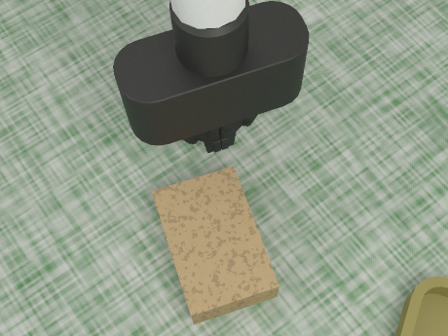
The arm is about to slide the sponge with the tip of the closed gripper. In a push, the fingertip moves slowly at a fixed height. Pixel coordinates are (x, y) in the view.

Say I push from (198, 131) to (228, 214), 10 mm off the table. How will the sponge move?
It slides, and turns clockwise by about 10° (seen from above).
